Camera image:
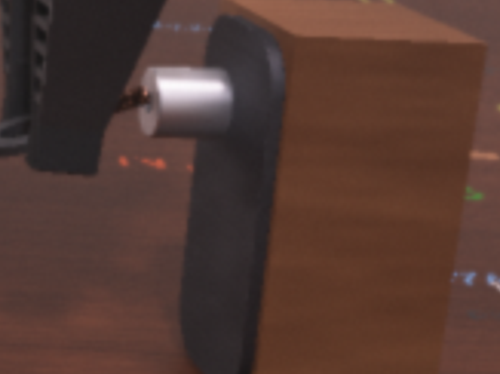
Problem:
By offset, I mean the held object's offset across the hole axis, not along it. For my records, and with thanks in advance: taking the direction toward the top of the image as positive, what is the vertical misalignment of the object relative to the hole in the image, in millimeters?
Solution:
+1 mm
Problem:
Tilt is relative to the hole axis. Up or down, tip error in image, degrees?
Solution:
Up 19°
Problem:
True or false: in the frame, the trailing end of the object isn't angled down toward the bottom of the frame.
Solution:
False
